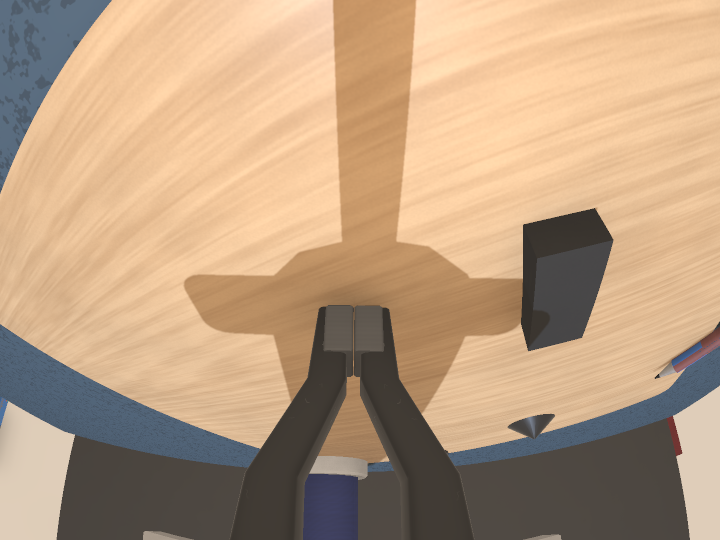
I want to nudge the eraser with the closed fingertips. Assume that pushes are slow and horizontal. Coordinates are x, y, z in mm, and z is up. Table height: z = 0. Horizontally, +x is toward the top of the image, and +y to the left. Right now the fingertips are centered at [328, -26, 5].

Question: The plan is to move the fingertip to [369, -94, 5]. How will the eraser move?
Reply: It slides, and turns clockwise by about 45° (seen from above).
